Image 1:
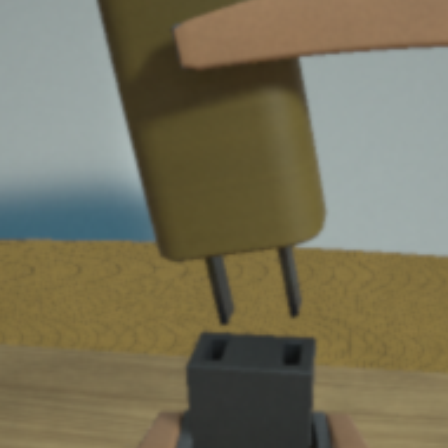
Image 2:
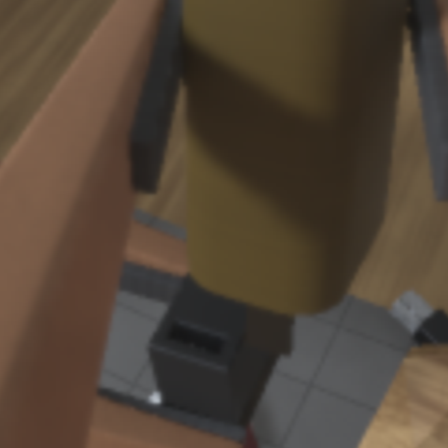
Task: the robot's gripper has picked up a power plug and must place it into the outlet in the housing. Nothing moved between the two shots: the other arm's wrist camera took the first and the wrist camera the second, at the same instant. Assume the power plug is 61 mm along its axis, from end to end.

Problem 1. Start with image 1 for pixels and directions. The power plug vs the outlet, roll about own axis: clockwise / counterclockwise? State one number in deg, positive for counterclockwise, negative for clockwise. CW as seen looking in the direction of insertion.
-1
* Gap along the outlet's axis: 1.4 mm
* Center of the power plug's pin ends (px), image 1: [261, 314]
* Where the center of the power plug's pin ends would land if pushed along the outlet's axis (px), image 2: [286, 324]
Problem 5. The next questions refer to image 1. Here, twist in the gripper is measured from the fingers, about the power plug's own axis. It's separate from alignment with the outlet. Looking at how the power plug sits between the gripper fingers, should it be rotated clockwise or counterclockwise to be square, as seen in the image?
Counterclockwise
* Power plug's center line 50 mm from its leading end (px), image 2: [301, 11]
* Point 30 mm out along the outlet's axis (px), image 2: [196, 165]
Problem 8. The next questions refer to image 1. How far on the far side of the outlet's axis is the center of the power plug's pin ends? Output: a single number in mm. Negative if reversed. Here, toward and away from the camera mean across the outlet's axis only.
+10.8
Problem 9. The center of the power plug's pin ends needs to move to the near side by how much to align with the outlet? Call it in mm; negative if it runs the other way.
+10.8
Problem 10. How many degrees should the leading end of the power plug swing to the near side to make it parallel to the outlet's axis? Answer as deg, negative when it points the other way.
-1
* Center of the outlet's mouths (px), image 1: [253, 350]
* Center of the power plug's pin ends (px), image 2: [285, 319]
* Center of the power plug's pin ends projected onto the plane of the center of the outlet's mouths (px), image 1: [261, 321]
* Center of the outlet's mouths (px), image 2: [214, 303]
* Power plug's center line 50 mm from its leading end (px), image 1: [202, 34]
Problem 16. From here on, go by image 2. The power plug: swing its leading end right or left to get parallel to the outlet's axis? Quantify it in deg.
Right, 5 deg
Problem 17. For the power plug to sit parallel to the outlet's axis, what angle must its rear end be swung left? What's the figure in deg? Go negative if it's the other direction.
+5
